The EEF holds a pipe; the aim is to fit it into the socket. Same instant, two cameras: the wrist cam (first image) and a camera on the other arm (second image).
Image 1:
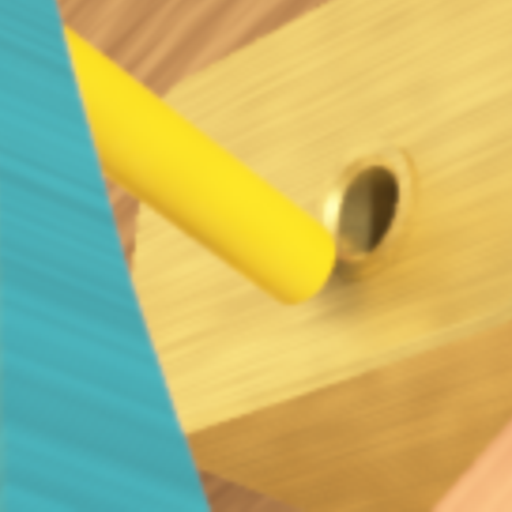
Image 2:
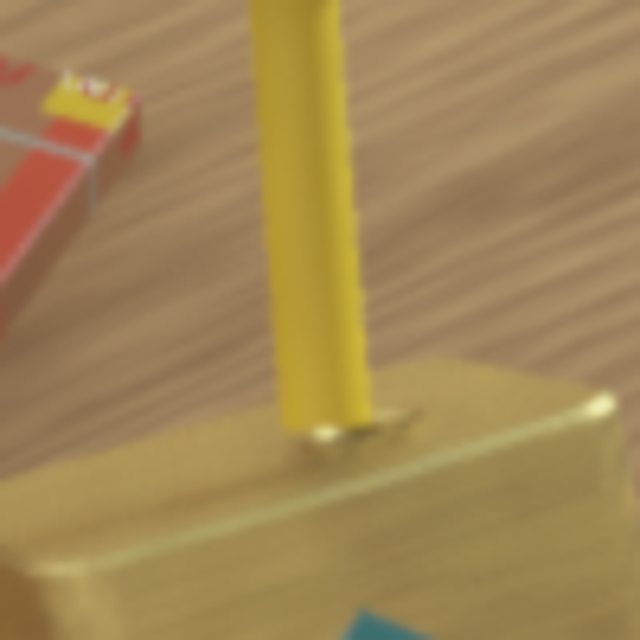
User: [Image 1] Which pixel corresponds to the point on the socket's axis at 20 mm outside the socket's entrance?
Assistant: [214, 134]
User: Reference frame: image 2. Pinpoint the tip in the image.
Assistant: [326, 426]
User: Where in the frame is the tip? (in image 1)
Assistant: [300, 263]
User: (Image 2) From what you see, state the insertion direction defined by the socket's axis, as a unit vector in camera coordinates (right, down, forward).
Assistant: [0.18, 0.98, 0.05]
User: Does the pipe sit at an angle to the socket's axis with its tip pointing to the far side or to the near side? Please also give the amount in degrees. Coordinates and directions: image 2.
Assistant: 8° to the near side
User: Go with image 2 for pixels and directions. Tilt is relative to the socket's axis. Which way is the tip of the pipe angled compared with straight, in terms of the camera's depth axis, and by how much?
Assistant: Toward the camera, 8°
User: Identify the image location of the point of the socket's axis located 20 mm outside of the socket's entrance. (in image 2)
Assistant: [328, 239]
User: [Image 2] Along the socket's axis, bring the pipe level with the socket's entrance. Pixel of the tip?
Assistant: [331, 447]
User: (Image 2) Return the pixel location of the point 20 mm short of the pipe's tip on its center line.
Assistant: [310, 231]
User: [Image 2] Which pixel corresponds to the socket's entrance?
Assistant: [367, 424]
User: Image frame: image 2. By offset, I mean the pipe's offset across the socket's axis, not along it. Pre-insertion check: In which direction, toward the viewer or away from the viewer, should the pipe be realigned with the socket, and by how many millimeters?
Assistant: Away from the viewer, 7.3 mm
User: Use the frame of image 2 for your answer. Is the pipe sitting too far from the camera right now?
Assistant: No
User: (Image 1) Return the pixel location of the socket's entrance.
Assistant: [360, 206]
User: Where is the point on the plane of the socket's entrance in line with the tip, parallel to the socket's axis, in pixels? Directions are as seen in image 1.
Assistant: [316, 270]
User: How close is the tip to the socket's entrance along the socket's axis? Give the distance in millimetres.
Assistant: 2.3 mm
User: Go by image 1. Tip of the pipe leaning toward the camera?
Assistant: No
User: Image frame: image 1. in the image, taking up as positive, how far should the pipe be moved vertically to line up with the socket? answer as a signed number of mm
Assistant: +7.9 mm
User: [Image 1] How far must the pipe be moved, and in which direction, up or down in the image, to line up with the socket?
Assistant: 7.9 mm up
